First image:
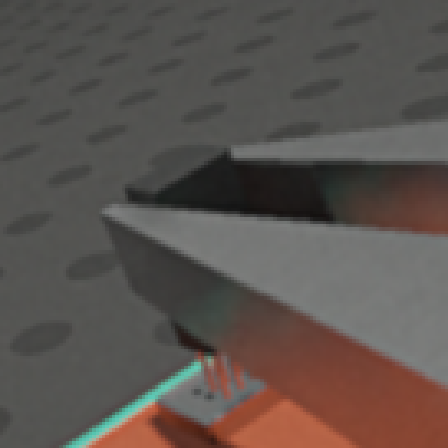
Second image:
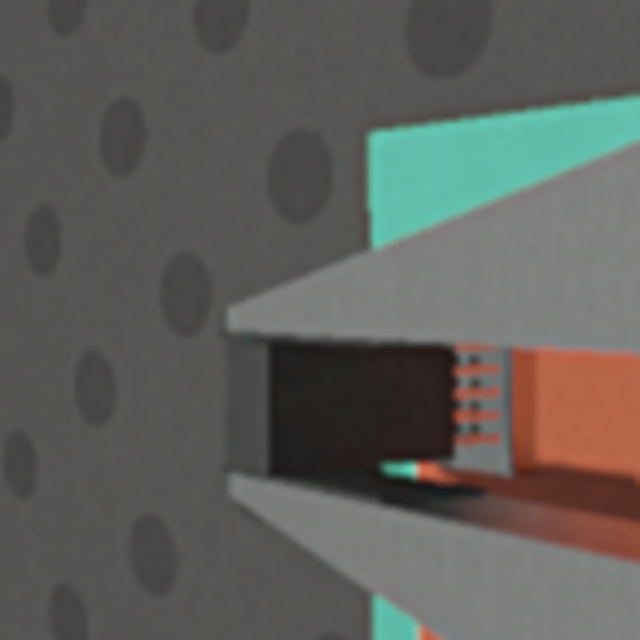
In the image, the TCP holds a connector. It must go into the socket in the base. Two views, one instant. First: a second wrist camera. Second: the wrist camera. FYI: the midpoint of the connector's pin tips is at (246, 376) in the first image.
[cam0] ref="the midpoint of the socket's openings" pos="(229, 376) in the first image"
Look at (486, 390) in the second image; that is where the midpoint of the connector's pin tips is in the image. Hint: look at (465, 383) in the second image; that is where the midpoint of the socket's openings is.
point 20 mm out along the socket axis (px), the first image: (185, 258)
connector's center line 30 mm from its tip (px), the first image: (184, 191)
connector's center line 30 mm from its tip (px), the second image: (274, 405)
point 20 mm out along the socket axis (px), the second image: (324, 392)
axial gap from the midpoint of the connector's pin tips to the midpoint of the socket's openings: 2 mm
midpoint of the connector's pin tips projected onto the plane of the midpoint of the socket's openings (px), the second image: (498, 390)
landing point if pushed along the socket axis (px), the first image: (250, 386)
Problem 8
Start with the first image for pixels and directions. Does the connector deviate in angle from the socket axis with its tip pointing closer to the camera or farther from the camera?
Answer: farther
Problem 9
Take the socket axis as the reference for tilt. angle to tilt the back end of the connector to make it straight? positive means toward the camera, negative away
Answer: -2.2°
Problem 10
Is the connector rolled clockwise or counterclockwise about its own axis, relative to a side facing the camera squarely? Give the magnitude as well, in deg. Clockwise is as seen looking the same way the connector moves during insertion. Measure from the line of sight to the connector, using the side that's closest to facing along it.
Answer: counterclockwise, 35.0°
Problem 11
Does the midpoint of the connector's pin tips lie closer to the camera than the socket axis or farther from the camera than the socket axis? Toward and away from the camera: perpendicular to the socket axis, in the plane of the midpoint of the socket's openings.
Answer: closer
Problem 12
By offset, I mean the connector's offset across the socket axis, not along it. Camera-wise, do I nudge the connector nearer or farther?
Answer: farther
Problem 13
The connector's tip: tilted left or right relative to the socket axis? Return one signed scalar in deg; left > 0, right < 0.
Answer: 1.4
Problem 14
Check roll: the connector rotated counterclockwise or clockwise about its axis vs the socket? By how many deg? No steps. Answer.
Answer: 0.0°
